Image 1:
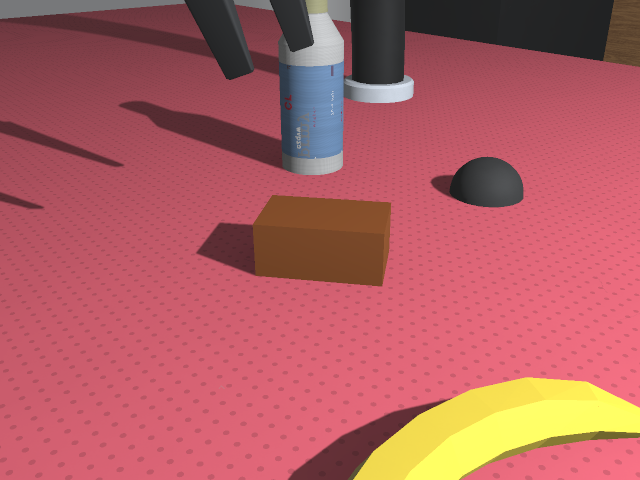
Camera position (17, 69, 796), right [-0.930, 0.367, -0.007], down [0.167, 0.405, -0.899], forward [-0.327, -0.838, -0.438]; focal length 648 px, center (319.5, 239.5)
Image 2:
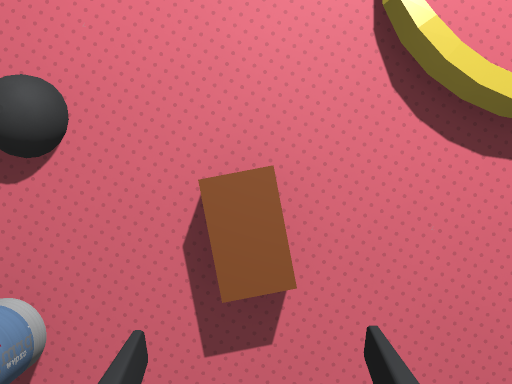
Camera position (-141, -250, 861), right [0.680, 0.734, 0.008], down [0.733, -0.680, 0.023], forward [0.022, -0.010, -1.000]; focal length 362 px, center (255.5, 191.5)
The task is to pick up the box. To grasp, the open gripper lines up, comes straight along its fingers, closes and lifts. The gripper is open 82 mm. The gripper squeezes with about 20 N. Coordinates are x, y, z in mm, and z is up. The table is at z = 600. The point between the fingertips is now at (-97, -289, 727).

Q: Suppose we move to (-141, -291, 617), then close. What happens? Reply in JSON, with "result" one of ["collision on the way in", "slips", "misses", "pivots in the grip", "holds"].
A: {"result": "collision on the way in"}

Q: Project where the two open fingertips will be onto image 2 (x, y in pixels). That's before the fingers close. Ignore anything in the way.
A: (146, 226) and (268, 224)

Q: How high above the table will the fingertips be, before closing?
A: 17 mm

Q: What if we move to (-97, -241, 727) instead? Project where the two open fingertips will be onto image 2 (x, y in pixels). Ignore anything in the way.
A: (241, 256) and (460, 252)

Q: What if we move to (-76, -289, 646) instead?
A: (210, 310) and (347, 307)

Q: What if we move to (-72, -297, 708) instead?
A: (185, 379) and (377, 374)

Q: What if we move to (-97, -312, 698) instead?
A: (128, 350) and (308, 347)
